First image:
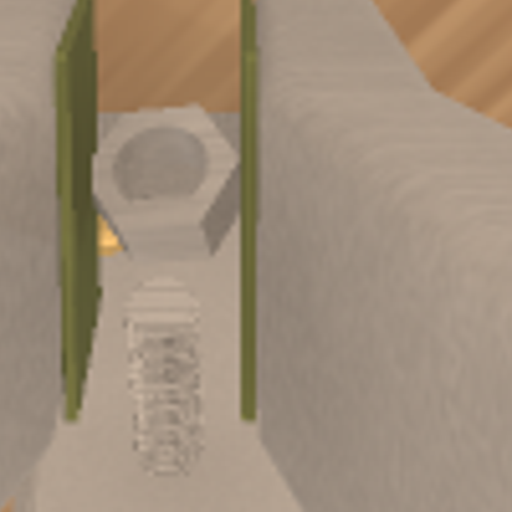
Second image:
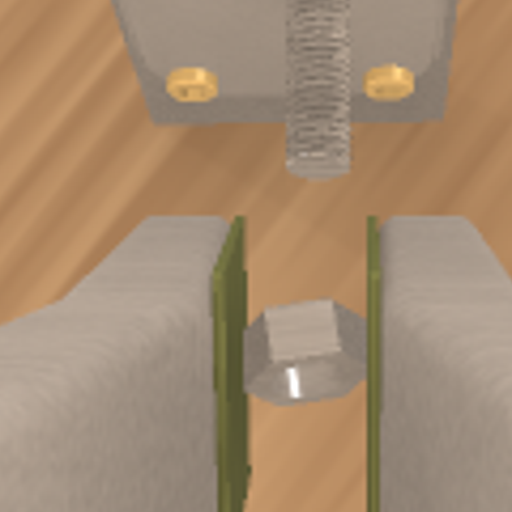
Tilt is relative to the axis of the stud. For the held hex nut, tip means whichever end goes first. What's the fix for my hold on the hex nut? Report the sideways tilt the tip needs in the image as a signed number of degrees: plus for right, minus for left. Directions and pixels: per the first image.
-9°
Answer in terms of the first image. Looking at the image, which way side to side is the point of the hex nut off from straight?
Right
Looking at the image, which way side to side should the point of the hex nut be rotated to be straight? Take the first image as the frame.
Left
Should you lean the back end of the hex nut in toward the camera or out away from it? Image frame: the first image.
away
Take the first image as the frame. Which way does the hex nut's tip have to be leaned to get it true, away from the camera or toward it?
Toward
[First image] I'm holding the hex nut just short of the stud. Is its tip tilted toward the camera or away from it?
Away from the camera.
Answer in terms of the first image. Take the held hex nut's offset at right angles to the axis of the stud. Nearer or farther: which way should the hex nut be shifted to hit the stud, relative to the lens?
Farther
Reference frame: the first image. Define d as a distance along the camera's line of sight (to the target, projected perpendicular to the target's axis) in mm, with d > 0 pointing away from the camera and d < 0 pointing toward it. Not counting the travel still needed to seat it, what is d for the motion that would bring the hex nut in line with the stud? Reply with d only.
3
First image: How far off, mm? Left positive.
-1 mm
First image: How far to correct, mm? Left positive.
1 mm
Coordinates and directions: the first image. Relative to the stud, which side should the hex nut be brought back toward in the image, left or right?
Left
